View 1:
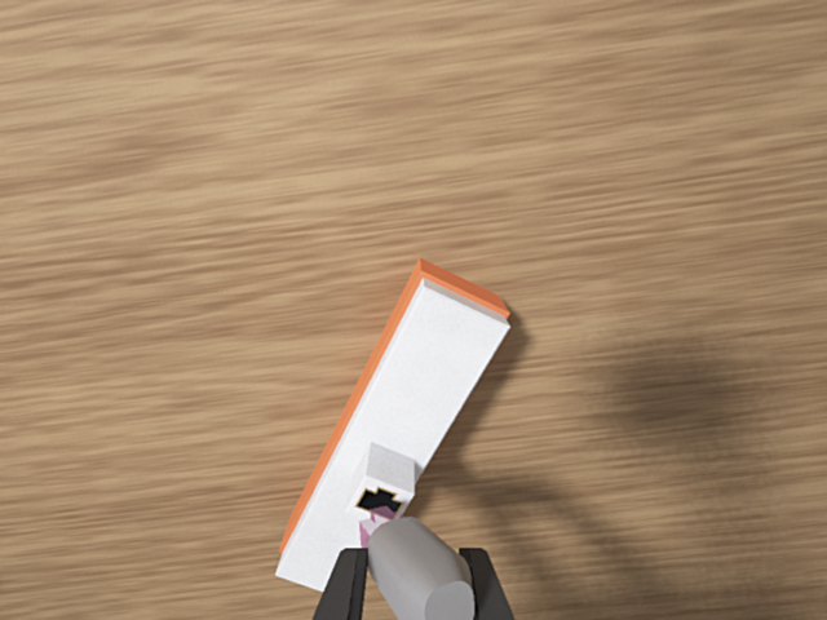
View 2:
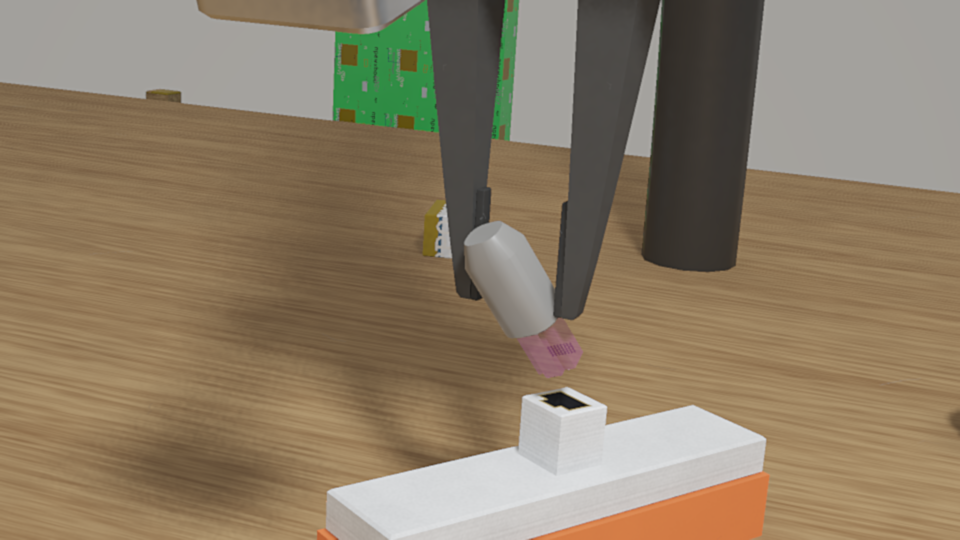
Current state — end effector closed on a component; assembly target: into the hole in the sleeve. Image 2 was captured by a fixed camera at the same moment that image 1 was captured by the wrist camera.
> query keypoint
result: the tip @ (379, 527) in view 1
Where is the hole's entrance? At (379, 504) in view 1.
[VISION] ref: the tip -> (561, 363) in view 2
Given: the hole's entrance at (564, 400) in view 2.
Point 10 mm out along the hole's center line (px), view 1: (376, 531)
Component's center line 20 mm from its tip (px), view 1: (404, 557)
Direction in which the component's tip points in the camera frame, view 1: [-0.38, 0.12, 0.92]
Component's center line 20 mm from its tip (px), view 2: (526, 305)
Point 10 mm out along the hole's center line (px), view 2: (567, 365)
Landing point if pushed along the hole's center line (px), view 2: (558, 402)
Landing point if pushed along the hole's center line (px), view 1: (382, 498)

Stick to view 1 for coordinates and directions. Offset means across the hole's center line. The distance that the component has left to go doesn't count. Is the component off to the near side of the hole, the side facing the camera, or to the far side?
near

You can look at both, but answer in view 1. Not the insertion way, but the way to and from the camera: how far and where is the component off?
2.3 mm too close to the camera

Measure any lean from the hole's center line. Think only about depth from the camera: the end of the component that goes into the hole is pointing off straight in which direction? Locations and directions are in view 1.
Away from the camera

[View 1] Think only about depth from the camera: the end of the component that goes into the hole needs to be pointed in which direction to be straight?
Toward the camera

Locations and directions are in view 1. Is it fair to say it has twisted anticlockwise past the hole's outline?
Yes

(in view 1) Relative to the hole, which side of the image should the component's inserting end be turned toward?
Right
